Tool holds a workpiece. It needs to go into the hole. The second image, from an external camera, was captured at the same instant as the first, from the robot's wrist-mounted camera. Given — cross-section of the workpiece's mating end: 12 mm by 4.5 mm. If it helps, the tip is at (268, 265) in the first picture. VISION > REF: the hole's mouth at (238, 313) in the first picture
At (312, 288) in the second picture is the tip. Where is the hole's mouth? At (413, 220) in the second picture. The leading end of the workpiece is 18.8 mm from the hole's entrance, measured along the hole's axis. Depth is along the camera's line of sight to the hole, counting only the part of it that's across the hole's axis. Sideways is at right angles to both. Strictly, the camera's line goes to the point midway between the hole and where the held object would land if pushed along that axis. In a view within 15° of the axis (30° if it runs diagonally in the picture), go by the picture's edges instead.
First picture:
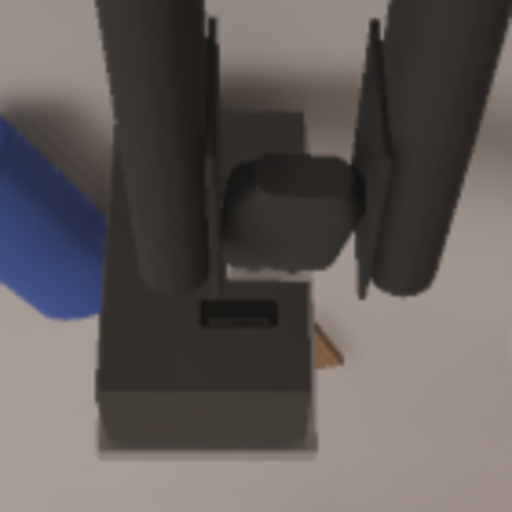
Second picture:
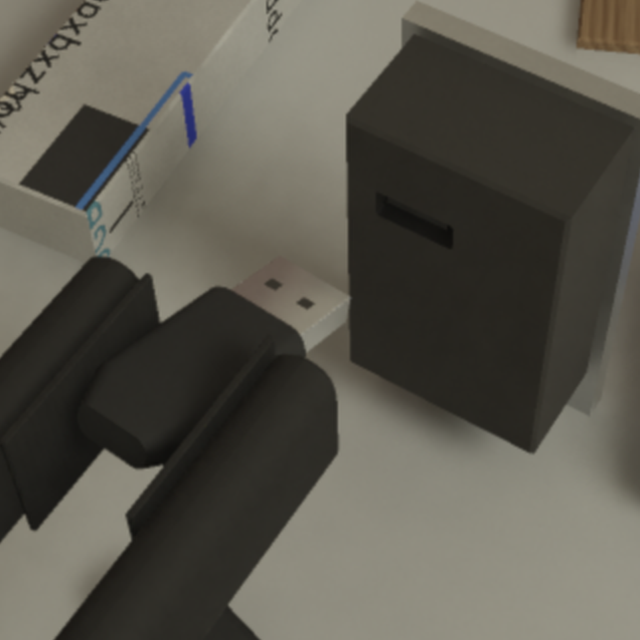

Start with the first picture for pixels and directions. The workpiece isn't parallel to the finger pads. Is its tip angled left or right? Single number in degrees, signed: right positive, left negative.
-5
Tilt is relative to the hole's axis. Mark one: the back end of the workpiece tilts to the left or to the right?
right
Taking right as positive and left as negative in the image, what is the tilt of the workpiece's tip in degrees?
-5°
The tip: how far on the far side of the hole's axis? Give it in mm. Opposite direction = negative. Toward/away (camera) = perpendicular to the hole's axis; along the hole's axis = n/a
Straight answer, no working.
-3
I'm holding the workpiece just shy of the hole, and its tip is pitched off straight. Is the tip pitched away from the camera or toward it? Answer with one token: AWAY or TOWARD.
AWAY
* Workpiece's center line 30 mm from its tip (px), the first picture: (293, 202)
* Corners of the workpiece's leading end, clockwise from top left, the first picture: (227, 249), (310, 252), (310, 282), (227, 279)
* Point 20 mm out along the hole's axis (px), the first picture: (237, 246)
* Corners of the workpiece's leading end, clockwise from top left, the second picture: (279, 254), (351, 296), (346, 322), (275, 280)
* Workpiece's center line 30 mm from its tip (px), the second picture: (165, 397)
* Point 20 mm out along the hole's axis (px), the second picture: (336, 320)
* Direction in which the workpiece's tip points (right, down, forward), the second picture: [0.58, -0.45, 0.68]
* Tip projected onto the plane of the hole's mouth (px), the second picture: (386, 195)
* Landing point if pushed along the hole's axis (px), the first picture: (266, 327)
